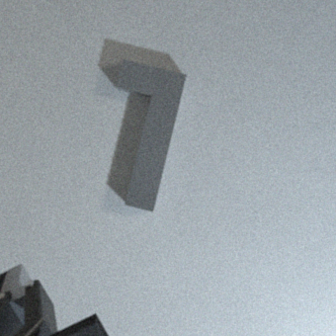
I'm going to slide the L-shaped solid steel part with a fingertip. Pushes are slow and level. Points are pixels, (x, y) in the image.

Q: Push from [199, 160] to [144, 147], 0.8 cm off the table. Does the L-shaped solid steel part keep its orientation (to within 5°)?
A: No
